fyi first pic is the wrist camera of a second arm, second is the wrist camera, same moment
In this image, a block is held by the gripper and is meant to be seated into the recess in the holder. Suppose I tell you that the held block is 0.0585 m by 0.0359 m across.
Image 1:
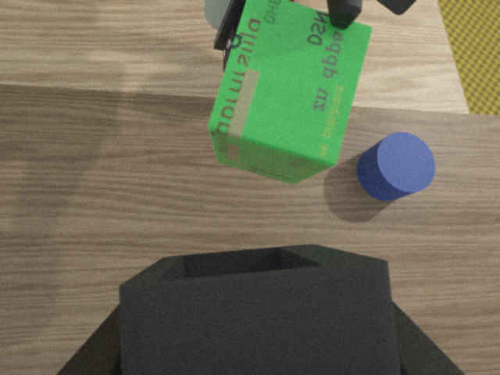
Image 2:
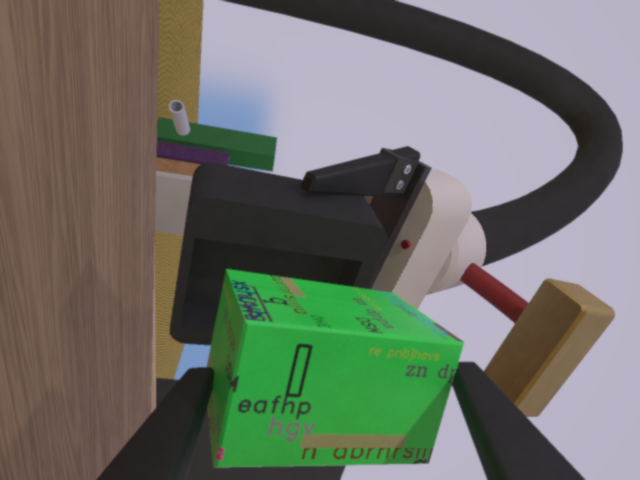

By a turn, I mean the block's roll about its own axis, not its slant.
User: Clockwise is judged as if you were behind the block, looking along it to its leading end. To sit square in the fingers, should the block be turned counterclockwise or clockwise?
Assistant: counterclockwise

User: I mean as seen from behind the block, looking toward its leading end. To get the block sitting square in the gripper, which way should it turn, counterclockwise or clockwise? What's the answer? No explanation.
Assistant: counterclockwise

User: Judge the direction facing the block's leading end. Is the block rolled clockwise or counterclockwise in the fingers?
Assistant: counterclockwise
